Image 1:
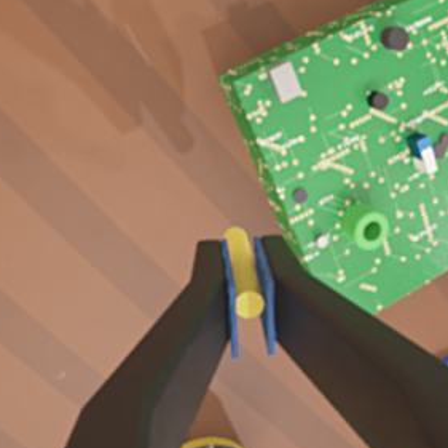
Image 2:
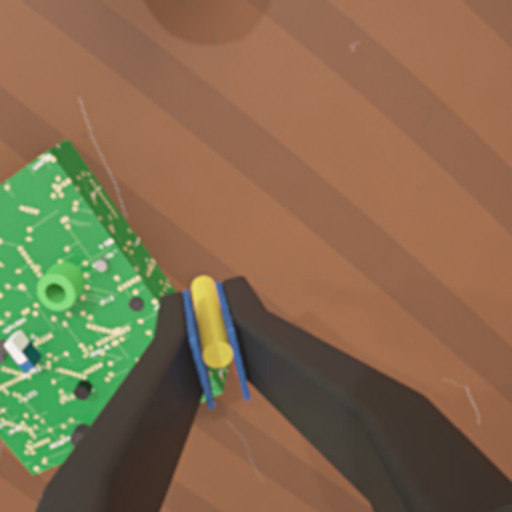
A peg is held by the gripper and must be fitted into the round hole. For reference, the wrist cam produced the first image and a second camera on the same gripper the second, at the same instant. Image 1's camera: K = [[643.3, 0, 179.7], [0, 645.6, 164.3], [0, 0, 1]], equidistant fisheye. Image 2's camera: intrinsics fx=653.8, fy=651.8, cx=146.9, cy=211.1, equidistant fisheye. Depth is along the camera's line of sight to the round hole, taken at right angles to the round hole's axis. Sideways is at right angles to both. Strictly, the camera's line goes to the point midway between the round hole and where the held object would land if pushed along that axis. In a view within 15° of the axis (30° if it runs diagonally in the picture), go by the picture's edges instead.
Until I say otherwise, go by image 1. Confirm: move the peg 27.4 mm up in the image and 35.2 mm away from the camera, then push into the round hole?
Not yet. Tilt the peg's tail end 9 deg up in the image and 8 deg away from the camera, pivoting on its tip. Then make that move, and push it straight in.
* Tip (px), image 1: (235, 238)
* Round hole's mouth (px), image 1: (372, 231)
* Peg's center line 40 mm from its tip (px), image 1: (248, 301)
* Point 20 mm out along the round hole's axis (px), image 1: (405, 253)
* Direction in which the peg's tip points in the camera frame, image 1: [0.00, -0.25, 0.97]
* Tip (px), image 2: (203, 287)
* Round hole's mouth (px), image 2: (55, 293)
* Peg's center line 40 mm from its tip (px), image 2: (217, 351)
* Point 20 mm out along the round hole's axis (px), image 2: (31, 323)
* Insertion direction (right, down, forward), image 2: [0.21, -0.31, 0.93]
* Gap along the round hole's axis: 0.8 mm
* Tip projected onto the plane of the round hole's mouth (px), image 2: (203, 286)
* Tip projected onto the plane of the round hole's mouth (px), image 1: (234, 237)
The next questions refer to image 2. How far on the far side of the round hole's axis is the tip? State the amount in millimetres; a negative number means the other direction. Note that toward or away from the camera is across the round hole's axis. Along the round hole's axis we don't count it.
-26.0
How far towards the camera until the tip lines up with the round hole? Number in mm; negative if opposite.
-26.0
